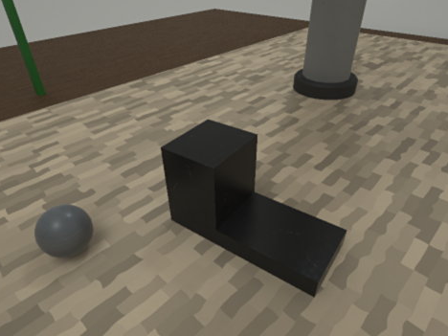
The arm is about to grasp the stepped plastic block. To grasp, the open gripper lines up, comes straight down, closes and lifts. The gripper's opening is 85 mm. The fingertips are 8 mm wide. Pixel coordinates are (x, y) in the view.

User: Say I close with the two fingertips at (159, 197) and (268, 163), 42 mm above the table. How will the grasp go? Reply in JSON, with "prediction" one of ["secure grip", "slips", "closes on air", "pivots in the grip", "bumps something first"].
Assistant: {"prediction": "secure grip"}
